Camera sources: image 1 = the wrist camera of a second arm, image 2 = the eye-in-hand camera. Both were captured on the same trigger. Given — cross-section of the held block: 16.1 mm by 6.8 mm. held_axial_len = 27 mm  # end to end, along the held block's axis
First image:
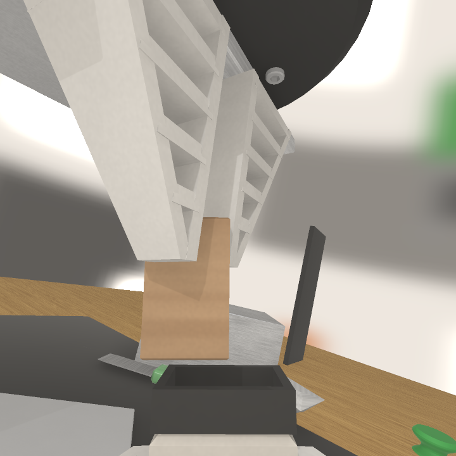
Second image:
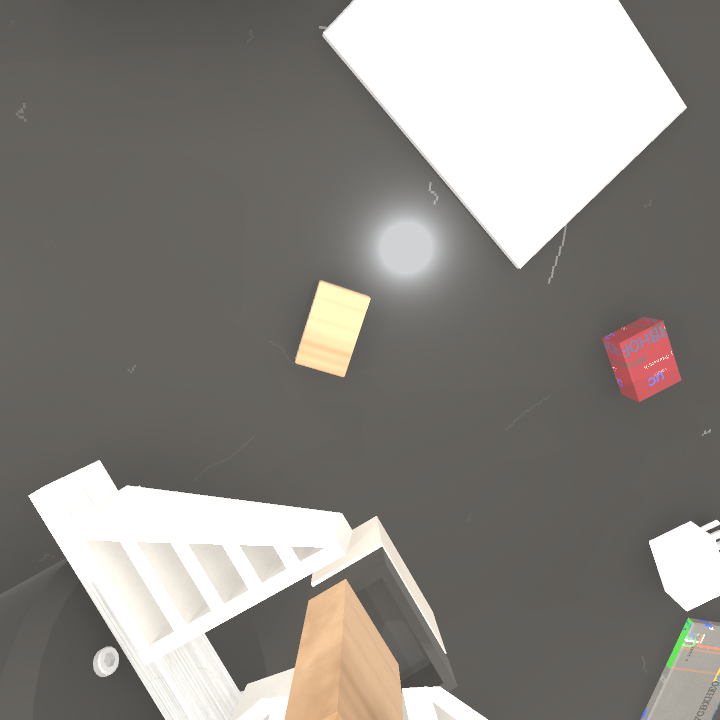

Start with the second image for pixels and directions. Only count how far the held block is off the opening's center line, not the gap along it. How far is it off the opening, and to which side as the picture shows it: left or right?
4.5 mm to the left

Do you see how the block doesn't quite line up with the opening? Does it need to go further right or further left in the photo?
It needs to go further right.

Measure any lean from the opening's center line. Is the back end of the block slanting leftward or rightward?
It slants leftward.

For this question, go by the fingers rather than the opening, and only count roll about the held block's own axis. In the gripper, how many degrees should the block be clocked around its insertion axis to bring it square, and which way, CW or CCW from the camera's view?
29° CW

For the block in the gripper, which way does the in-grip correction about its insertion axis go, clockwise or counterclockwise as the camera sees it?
clockwise

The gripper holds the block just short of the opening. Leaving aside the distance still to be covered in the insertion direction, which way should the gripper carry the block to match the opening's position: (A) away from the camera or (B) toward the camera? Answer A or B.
A

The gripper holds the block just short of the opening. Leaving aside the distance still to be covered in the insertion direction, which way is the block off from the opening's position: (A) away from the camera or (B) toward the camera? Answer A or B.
B

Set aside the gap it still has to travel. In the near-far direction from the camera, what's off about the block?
It's too near the camera.
